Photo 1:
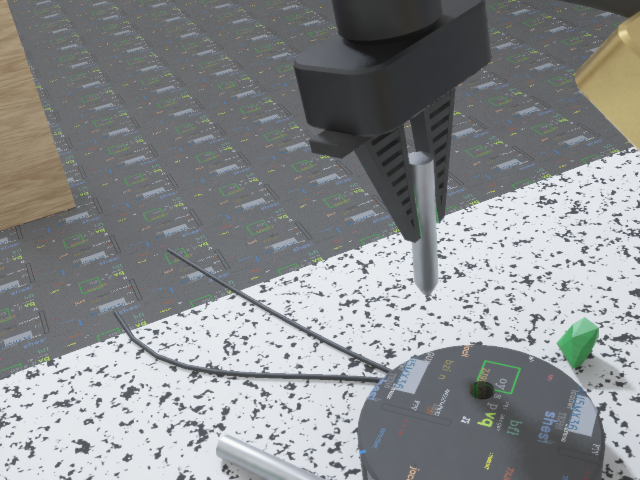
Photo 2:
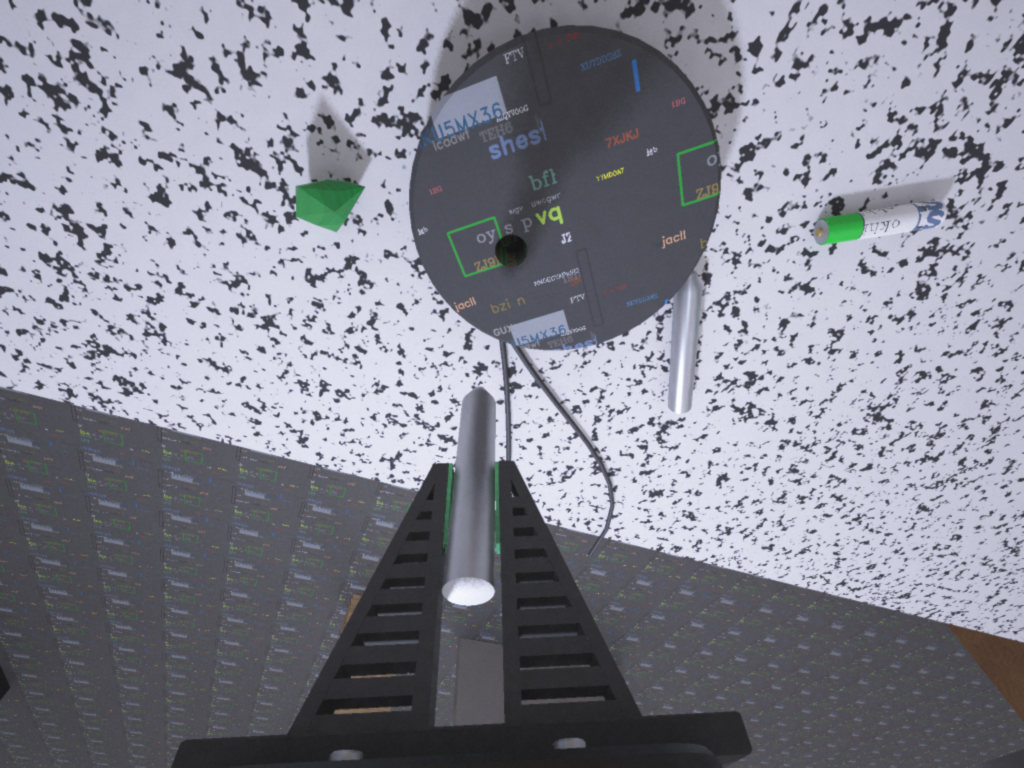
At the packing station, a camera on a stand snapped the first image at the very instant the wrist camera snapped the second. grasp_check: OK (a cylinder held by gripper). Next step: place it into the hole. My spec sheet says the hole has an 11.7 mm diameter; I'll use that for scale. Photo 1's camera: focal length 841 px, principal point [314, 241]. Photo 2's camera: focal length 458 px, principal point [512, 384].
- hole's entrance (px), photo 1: [481, 390]
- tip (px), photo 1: [426, 292]
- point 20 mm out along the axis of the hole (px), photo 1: [481, 358]
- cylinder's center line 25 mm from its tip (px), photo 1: [424, 249]
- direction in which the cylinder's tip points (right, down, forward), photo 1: [0.12, 0.82, 0.57]
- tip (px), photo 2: [479, 391]
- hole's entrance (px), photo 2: [511, 250]
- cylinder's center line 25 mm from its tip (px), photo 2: [476, 441]
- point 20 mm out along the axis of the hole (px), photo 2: [513, 272]
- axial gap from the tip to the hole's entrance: 32.2 mm
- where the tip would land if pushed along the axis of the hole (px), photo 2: [481, 344]
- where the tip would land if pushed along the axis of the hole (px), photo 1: [429, 342]
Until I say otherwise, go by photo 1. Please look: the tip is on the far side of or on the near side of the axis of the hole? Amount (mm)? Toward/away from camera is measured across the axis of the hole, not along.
32.3 mm to the far side
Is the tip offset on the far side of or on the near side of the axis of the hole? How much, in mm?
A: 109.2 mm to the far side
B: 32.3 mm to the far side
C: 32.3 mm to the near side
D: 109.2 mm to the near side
B
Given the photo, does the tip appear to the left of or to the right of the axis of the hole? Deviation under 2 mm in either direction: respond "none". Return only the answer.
left
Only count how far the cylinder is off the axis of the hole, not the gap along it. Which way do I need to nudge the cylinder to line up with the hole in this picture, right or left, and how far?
Right, 23.9 mm
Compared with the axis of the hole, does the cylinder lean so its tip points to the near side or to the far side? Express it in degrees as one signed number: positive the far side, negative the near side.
-1
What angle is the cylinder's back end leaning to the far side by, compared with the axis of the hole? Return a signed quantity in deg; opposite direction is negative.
1
